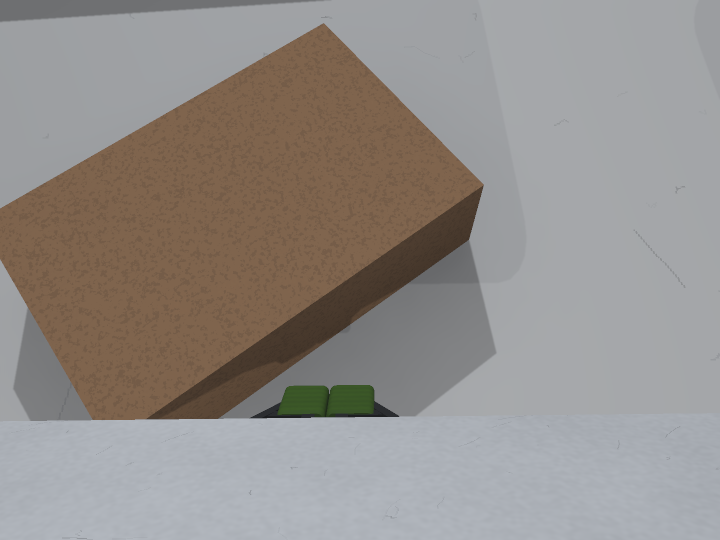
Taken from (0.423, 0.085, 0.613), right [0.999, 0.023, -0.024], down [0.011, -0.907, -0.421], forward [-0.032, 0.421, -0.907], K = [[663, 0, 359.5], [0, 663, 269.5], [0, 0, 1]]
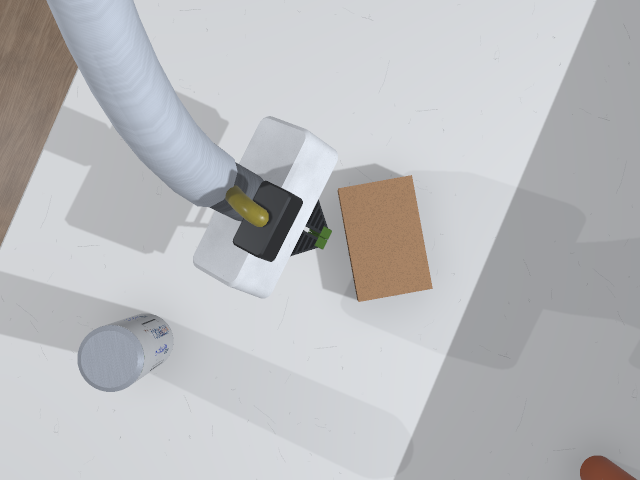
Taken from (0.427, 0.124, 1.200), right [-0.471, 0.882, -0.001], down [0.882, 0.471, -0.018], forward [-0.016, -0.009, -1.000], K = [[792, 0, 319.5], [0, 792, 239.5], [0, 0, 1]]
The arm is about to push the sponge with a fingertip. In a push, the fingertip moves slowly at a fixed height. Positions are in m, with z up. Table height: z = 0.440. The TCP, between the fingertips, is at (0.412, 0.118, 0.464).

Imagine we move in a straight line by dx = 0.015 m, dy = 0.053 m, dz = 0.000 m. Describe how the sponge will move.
It slides, and turns counterclockwise by about 15° (seen from above).

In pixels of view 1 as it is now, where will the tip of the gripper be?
(397, 209)

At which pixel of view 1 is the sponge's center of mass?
(242, 231)

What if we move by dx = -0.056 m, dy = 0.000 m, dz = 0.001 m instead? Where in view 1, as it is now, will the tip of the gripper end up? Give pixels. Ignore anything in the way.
(84, 409)

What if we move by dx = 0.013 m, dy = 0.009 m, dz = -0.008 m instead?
(388, 387)

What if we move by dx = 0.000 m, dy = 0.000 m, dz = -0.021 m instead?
(335, 433)

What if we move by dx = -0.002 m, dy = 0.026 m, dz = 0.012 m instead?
(323, 287)

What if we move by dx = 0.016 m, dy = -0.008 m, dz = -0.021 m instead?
(398, 467)
